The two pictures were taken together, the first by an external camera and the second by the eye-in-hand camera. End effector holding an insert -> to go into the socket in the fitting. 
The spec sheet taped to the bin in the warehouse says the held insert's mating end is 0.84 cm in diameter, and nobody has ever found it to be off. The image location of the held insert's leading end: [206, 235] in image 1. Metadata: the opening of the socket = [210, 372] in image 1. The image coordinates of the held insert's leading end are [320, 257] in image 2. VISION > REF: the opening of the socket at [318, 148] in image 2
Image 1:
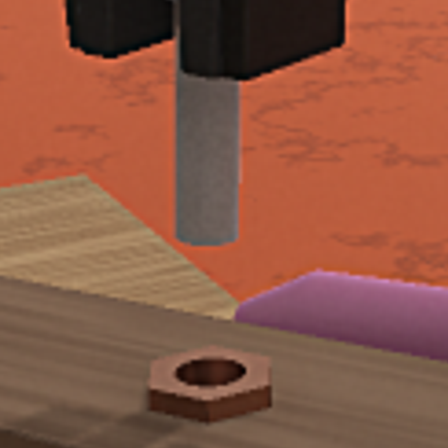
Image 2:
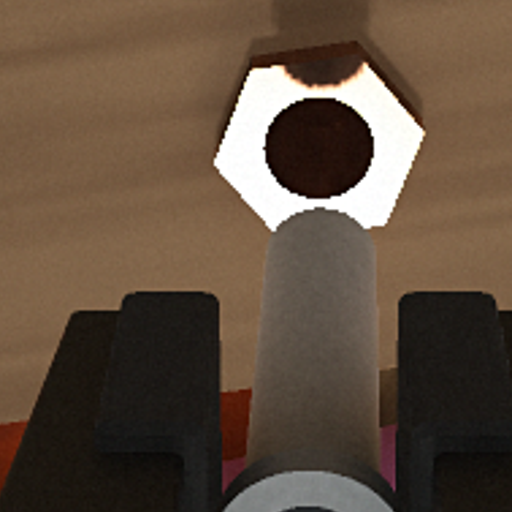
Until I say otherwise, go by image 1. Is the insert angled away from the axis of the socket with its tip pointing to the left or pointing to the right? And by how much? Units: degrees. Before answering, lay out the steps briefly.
Tip at [206, 235]
10 mm back along its center line: [207, 160]
If it were straight, that would be at [203, 161]
The difference has a component of 3.9 px to the right
At about 7.82 px/mm, that's 3.9 / 7.82 = 0.5 mm
Its back end leans asin(0.5 / 10) = 3° that way, so its tip points to the left
Answer: 3° left

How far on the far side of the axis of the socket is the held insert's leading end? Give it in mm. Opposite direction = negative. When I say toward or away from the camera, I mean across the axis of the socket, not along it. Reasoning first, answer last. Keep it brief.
Image 1: tip at [206, 235], socket at [210, 372]
Image 2: tip at [320, 257], socket at [318, 148]
Let g be the gap along the axis, d the offset away from image 1's camera, and s the offset to the right in image 1
s ≈ 0.2 mm
In image 1 it looks 17.7 mm out along the axis: 0.92 g + 0.4 d = 17.7
In image 2 it looks 0.0 mm across the axis (right is positive): 0.66 d - 0.76 s = 0.0
Solving: g = 19.1 mm, d = 0.2 mm
Answer: 0.2

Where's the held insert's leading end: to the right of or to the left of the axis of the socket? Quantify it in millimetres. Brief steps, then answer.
Tip at [206, 235], socket at [210, 372]
Gap along the axis ≈ 19.2 mm
Pushed straight in, it lands at [211, 371]
Its miss has a component of 1.6 px to the right
Scale that way ≈ 7.45 px/mm
Offset = 1.6 / 7.45 = 0.2 mm
Answer: 0.2 mm right
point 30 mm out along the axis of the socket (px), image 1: [201, 155]
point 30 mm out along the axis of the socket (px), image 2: [321, 326]
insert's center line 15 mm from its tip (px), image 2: [316, 371]
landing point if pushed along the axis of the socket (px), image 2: [319, 152]
